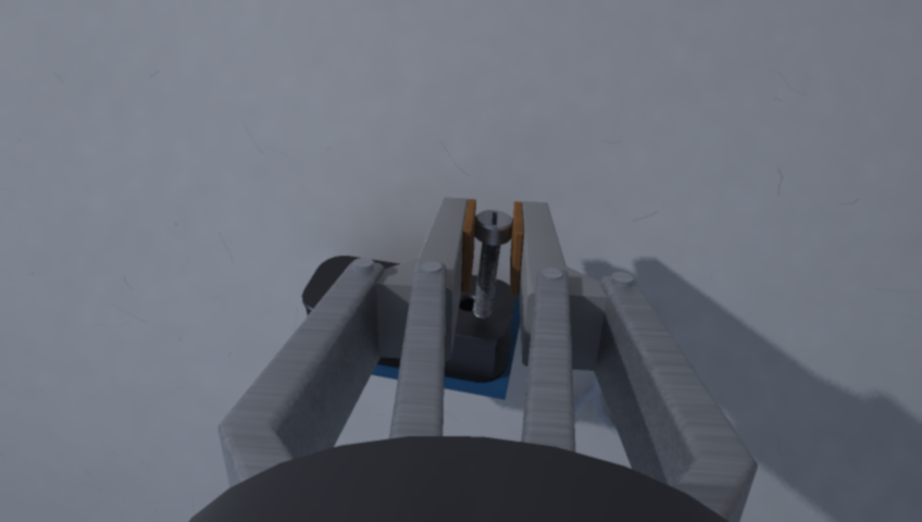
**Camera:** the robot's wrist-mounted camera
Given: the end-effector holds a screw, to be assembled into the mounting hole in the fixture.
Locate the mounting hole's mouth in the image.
(468, 303)
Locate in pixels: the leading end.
(482, 312)
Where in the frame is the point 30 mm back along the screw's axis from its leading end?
(492, 234)
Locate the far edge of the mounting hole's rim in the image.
(469, 296)
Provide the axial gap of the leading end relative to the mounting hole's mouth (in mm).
3.1 mm
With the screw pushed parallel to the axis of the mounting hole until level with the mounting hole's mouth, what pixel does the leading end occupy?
(481, 319)
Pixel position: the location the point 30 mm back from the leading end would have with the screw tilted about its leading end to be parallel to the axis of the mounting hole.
(485, 241)
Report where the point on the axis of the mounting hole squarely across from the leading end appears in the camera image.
(469, 296)
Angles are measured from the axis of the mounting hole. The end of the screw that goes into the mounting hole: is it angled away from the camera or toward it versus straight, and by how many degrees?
Toward the camera, 7°
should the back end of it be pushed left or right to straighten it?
left
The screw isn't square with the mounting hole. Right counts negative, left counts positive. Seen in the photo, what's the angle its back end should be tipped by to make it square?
4°
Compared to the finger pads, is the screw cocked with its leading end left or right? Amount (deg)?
Left, 4 degrees
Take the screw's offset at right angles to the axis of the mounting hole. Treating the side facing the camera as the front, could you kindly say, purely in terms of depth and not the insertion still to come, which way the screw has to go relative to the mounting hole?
Toward the back
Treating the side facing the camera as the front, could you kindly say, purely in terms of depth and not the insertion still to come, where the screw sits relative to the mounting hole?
In front of it
